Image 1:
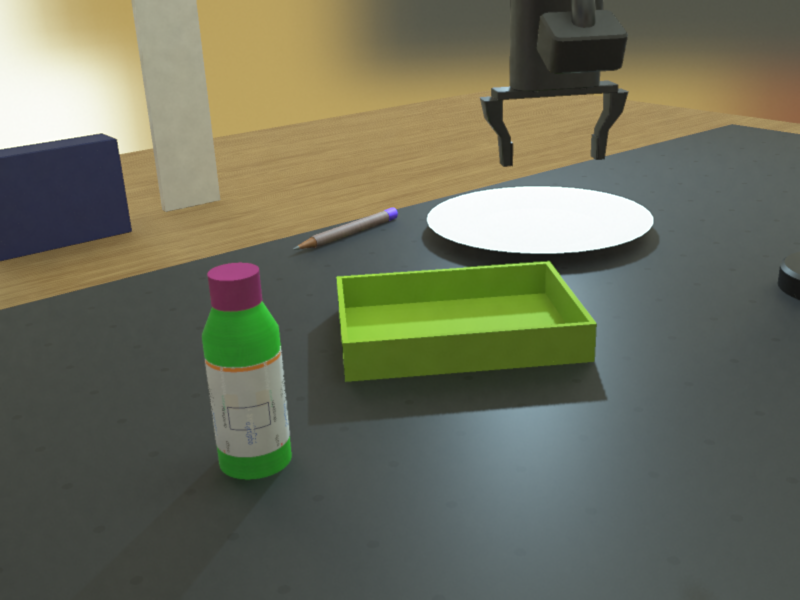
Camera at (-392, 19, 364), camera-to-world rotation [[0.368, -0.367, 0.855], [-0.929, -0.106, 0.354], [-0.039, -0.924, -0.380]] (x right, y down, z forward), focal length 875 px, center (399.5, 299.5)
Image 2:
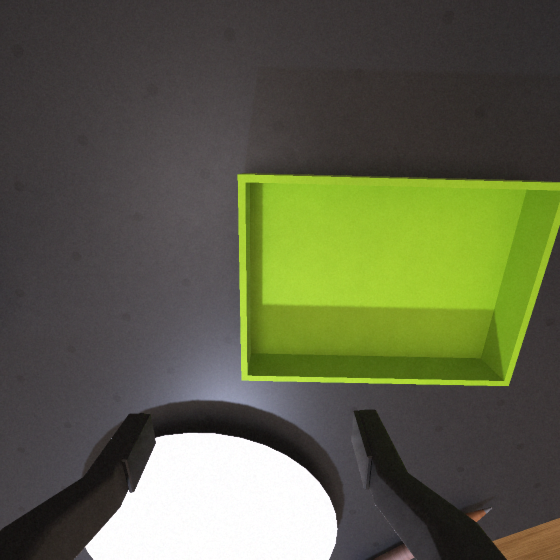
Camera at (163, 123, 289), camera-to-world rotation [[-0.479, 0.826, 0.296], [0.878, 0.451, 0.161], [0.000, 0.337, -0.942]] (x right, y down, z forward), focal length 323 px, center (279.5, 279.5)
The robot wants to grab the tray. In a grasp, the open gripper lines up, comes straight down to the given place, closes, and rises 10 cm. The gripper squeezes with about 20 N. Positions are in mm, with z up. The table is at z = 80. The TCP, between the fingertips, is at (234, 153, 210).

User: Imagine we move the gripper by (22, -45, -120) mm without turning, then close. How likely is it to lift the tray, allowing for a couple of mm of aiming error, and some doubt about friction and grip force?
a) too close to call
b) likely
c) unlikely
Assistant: c

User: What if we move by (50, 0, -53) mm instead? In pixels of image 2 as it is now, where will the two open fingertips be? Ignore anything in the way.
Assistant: (156, 415) and (277, 413)

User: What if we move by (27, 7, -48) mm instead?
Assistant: (184, 395) and (312, 393)

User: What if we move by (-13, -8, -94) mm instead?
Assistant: (209, 280) and (317, 278)

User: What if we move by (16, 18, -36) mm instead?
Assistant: (208, 406) and (349, 404)

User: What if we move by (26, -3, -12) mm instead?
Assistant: (133, 446) and (300, 444)

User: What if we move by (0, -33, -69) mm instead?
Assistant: (142, 295) and (266, 293)

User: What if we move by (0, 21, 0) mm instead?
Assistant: (216, 453) and (408, 450)

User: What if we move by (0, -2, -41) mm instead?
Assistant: (184, 353) and (328, 350)
